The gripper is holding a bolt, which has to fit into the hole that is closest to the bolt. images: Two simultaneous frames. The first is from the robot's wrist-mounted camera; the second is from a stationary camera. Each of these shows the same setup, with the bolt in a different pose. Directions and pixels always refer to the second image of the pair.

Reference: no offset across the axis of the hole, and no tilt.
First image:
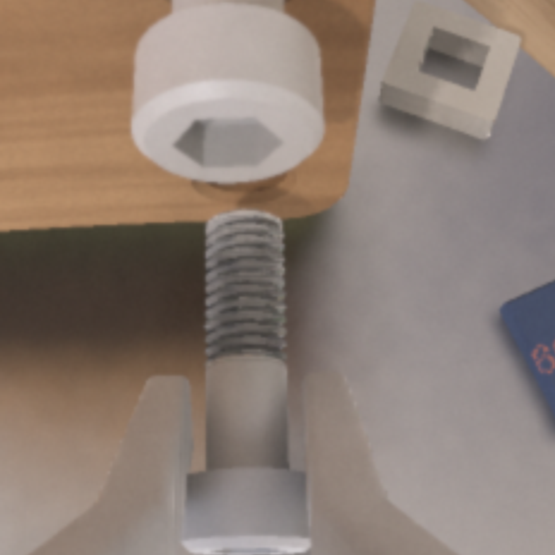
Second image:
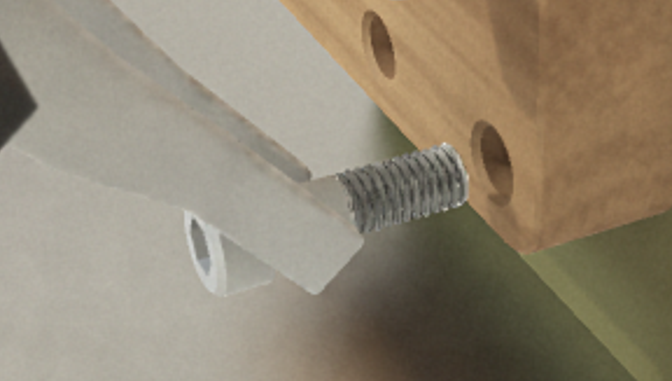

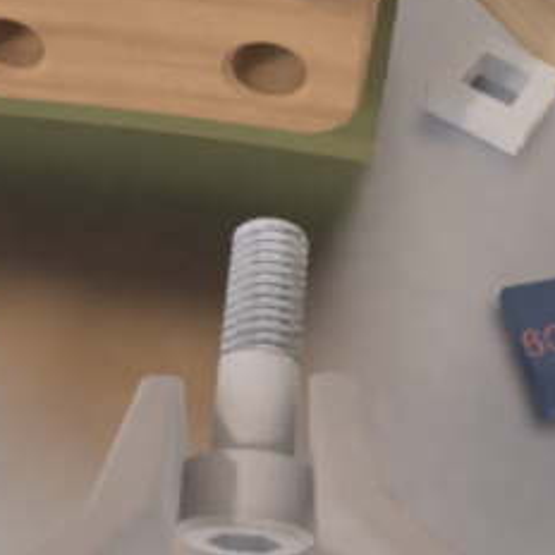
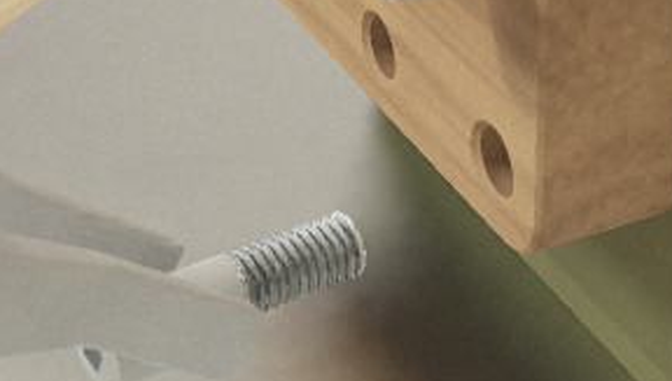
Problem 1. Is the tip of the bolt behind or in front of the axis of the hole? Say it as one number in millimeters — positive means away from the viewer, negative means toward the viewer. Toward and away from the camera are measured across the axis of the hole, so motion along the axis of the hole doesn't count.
-3

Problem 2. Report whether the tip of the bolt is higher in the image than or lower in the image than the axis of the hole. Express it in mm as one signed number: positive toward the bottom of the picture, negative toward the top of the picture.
+5

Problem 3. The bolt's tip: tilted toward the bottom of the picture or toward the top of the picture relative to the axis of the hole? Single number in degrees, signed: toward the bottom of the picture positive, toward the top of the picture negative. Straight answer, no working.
-3.8

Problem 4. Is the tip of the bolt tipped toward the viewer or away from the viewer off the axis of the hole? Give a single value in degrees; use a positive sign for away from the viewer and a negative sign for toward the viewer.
+5.8
